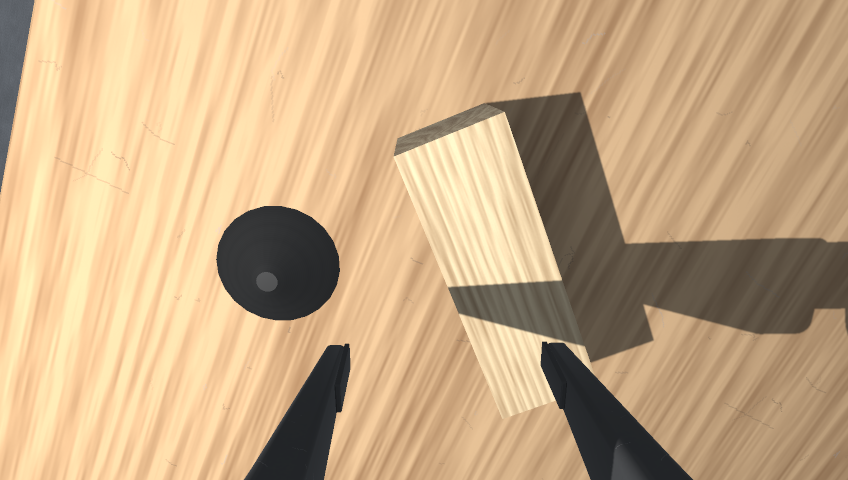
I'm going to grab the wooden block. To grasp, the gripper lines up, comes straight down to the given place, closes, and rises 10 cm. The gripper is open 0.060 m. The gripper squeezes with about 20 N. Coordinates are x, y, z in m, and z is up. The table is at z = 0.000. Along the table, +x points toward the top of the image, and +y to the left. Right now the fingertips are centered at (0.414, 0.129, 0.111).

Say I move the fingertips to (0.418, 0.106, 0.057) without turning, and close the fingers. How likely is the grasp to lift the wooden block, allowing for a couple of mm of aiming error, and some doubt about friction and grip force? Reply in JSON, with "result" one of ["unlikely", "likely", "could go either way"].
{"result": "could go either way"}

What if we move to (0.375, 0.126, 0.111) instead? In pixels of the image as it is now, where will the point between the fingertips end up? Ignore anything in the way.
(452, 457)

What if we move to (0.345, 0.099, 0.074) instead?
(508, 452)

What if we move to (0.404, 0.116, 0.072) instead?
(473, 323)

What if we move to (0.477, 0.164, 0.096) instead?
(330, 145)
